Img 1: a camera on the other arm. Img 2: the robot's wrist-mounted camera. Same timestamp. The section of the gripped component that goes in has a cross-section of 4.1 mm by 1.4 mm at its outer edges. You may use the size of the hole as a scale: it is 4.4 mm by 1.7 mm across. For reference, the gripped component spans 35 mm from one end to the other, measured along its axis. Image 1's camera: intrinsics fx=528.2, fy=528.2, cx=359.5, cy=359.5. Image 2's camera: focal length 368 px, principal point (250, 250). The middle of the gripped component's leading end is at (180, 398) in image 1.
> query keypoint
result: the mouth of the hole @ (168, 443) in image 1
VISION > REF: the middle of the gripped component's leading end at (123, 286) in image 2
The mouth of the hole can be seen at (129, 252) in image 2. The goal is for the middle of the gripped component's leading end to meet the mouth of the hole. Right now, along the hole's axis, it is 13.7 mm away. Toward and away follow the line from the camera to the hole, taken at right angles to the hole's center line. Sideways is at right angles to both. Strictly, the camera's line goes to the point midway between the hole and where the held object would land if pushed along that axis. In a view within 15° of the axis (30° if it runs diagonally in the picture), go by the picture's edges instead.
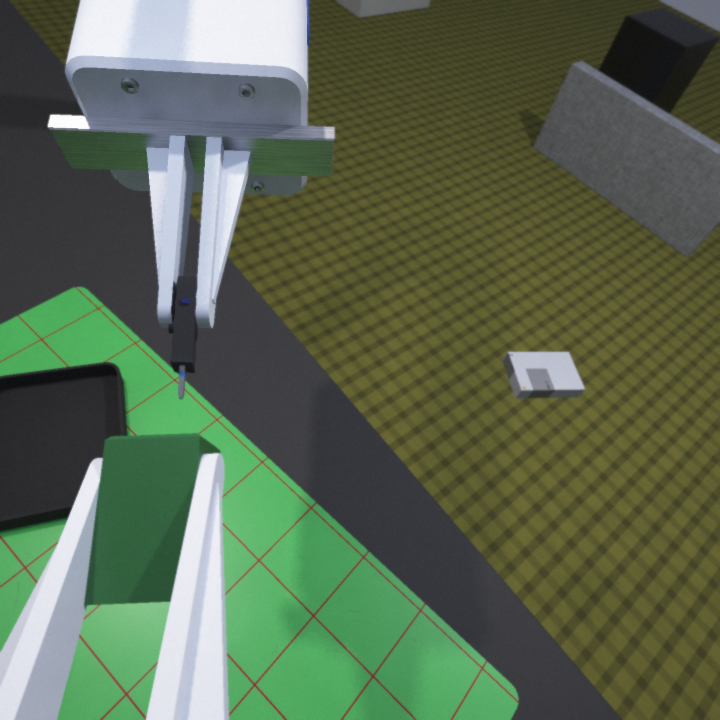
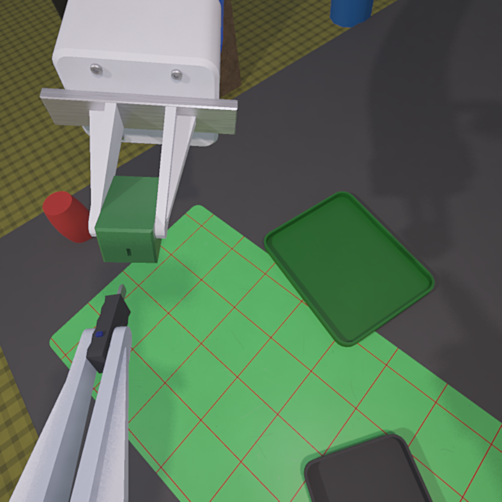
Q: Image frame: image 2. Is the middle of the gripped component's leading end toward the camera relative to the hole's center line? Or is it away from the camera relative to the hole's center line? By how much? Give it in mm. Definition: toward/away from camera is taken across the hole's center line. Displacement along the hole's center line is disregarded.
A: away, 5 mm

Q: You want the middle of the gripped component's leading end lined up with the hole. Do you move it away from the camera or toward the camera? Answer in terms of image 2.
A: toward

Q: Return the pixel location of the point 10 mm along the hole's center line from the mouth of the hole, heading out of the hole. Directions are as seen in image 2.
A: (124, 270)

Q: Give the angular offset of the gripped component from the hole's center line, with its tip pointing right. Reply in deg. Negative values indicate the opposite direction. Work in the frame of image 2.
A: 1.7

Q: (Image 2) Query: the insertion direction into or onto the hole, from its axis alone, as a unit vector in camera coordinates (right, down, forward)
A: [-0.05, -0.71, 0.70]

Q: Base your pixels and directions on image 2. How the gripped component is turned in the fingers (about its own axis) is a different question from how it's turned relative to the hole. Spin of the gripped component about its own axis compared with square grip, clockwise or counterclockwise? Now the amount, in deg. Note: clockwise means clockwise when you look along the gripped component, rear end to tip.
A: counterclockwise, 7.0°

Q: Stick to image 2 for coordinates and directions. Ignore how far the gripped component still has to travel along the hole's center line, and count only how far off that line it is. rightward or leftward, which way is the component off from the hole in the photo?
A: rightward

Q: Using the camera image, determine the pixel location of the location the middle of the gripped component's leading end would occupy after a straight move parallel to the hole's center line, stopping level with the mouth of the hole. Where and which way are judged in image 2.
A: (130, 261)

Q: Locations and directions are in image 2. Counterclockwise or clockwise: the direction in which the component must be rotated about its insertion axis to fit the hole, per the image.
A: clockwise

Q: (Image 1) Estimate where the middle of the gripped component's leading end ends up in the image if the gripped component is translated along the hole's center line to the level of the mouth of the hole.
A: (176, 447)

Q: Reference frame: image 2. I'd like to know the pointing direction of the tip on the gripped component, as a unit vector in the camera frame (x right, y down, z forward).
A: [-0.04, -0.67, 0.74]

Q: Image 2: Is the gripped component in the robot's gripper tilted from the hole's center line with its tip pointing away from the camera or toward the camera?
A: away

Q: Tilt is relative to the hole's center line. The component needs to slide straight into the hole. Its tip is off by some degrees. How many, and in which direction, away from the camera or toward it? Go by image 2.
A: 3.0 degrees, away from the camera.

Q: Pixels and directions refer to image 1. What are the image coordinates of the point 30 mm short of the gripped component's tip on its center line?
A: (188, 298)

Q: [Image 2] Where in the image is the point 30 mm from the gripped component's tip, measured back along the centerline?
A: (104, 352)

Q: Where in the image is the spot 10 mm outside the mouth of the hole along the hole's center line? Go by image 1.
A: (171, 406)

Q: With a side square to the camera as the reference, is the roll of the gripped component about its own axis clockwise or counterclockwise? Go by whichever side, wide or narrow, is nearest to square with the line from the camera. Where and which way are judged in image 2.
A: counterclockwise

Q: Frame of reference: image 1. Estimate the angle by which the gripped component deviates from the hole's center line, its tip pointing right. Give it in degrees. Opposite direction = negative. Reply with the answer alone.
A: 0.4

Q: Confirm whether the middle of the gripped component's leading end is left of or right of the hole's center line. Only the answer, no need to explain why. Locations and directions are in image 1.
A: right

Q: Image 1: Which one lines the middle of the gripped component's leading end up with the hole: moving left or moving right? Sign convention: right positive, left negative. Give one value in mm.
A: -2
